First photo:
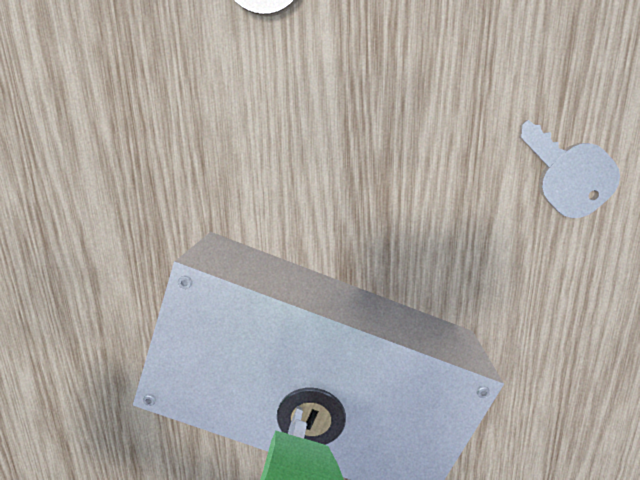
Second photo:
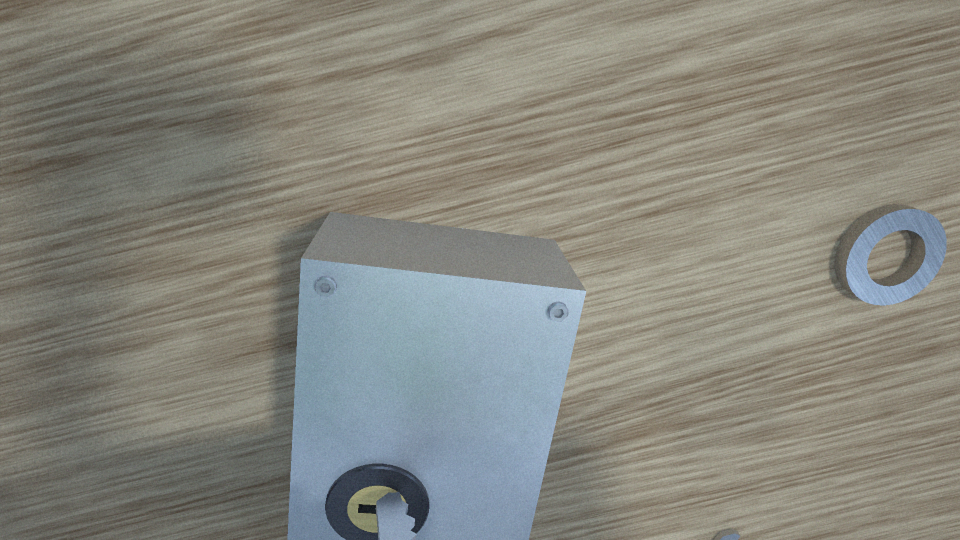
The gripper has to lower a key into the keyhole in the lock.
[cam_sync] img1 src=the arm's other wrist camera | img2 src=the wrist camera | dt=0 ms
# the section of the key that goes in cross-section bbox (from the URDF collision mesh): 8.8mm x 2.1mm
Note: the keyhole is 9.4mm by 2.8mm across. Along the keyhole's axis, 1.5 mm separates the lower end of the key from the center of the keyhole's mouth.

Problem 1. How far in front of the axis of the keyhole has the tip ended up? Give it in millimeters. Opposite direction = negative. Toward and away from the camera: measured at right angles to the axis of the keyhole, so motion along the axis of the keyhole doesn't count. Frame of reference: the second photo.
6
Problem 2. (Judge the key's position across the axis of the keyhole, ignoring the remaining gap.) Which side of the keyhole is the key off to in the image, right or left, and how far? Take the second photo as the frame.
Right, 4 mm
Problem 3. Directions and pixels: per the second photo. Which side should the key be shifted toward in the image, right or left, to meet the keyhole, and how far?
Left, 4 mm
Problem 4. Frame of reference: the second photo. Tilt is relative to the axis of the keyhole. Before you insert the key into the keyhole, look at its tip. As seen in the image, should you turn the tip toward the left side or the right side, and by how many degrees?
The right side, 8 degrees
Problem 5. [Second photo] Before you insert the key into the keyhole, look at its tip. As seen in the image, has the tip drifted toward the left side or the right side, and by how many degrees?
The left side, 8 degrees
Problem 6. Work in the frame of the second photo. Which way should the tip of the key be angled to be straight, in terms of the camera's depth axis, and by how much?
Toward the camera, 5°
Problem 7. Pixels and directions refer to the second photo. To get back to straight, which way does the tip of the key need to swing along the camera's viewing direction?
Toward the camera
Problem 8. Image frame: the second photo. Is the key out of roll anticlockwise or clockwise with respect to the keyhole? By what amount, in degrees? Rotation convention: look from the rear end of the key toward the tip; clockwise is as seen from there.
0°
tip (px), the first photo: (298, 409)
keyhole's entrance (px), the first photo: (311, 419)
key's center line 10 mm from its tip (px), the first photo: (294, 426)
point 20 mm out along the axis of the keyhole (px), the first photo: (305, 464)
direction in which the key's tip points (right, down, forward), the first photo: [0.06, -0.13, 0.99]
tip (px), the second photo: (393, 496)
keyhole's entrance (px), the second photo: (377, 509)
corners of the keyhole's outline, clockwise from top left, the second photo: (358, 503), (397, 506), (395, 515), (357, 512)
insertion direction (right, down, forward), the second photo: [-0.07, -0.36, 0.93]
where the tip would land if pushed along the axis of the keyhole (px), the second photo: (393, 491)
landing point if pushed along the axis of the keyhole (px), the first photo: (299, 407)
